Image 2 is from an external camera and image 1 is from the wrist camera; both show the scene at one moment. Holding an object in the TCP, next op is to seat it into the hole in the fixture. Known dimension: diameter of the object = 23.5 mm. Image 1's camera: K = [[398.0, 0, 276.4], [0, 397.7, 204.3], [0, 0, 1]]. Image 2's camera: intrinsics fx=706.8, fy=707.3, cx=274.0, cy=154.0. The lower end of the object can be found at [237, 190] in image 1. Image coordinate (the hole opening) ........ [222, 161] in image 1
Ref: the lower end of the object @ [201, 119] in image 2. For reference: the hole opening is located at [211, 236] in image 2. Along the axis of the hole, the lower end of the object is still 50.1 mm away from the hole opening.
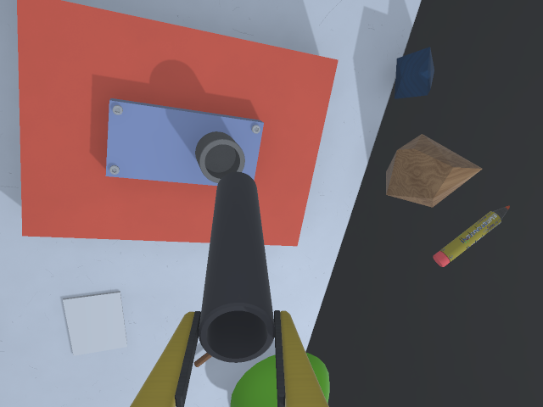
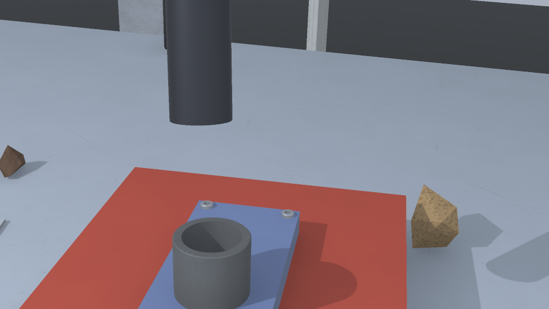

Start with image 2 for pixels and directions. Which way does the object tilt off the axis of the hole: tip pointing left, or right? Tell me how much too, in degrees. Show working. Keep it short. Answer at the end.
Tip at [201, 119]
30 mm back along its center line: [199, 38]
If it were straight, that would be at [200, 41]
The difference has a component of 1.4 px left
At about 2.79 px/mm, that's 1.4 / 2.79 = 0.5 mm
Its tail end leans asin(0.5 / 30) = 1° that way, so its tip points right
Answer: Right, 1°
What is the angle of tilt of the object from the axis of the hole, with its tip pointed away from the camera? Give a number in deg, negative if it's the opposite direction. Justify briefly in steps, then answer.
If it were straight, the object would be seen about 68° from end-on
It's seen about 80° from end-on
Its tail end leans 80 - 68 = 12° away from the camera, so its tip points towards the camera
Answer: -12
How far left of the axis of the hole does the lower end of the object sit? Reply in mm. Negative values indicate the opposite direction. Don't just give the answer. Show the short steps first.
Tip at [201, 119], hole at [211, 236]
Gap along the axis ≈ 50.1 mm
Pushed straight in, it lands at [202, 235]
Its miss has a component of 9.6 px left
Scale that way ≈ 2.49 px/mm
Offset = 9.6 / 2.49 = 3.9 mm
Answer: 3.9
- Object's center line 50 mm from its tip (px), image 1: [237, 230]
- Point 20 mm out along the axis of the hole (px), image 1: [227, 169]
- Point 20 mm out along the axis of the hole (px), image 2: [211, 192]
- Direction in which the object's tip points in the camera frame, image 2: [0.00, 0.98, 0.22]
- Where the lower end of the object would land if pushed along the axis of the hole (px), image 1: [222, 167]
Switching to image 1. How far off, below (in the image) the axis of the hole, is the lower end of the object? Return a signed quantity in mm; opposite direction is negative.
3.9
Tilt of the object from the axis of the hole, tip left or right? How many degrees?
Right, 12°
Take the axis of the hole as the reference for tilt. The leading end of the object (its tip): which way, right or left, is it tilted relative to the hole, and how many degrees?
Right, 12°
